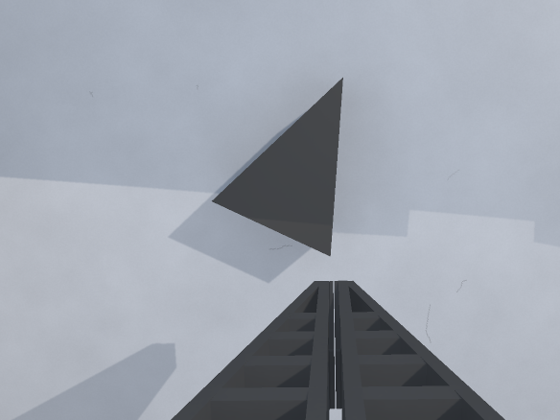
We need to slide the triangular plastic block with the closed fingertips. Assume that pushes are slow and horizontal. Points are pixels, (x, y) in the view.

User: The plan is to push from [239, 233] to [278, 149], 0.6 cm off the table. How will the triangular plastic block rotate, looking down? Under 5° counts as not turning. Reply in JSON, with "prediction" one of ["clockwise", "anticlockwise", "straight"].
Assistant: {"prediction": "clockwise"}
